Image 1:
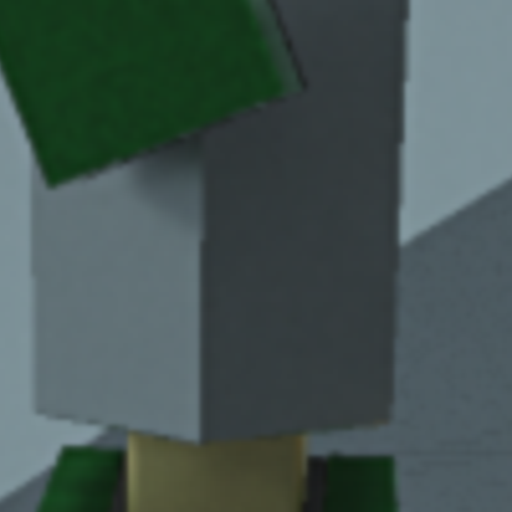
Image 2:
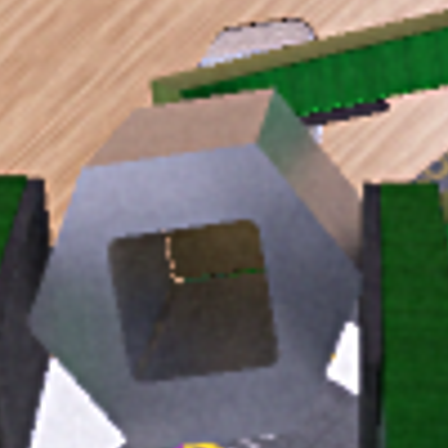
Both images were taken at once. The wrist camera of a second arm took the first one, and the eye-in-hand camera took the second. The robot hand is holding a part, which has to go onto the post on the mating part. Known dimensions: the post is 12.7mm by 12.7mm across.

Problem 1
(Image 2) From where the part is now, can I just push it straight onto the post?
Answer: Yes. It's lined up and straight, so push it straight on.
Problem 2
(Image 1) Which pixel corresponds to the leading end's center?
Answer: (221, 396)
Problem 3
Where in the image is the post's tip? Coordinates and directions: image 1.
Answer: (222, 400)
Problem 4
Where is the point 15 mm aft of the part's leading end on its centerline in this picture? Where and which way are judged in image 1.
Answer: (225, 196)
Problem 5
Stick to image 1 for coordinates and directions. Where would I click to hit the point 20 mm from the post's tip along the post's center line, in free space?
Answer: (227, 133)
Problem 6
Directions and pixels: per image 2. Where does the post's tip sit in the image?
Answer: (223, 215)
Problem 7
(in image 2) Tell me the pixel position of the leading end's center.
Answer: (223, 216)
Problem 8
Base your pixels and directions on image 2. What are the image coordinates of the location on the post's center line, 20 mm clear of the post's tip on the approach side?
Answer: (207, 264)
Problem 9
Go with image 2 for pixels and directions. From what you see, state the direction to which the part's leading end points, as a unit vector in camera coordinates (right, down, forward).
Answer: [-0.02, -0.26, 0.97]
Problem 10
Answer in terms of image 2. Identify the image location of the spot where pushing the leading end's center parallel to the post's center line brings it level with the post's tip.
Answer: (224, 215)
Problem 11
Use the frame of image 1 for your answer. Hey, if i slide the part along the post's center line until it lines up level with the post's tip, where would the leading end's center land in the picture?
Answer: (221, 400)
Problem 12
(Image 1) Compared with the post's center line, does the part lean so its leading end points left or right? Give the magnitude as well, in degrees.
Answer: 0°
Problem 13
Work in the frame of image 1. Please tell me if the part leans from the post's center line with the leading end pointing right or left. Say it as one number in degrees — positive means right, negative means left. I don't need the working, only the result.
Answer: 0
